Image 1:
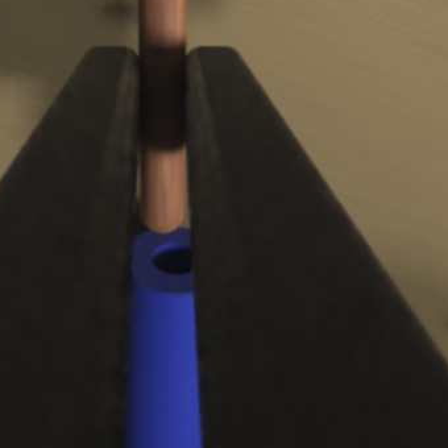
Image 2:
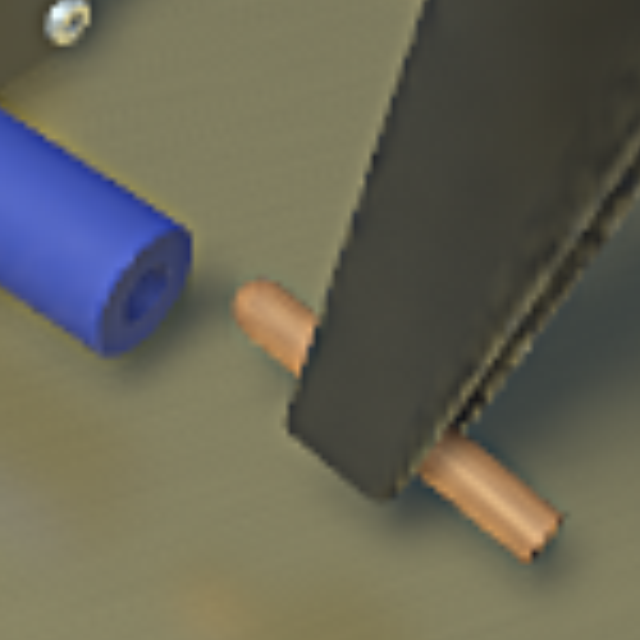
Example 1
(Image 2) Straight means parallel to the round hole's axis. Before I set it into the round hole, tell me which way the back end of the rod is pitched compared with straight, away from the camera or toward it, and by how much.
Away from the camera by 9°
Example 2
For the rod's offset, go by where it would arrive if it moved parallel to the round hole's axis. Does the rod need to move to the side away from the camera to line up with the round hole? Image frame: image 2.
Yes
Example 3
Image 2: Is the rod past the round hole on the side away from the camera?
No
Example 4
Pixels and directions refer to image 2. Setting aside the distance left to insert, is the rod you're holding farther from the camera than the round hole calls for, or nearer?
Nearer
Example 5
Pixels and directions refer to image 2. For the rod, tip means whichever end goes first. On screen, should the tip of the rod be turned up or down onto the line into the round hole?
down
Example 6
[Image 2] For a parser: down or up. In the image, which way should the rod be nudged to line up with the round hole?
down
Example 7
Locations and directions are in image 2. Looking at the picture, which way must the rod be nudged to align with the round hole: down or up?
Down
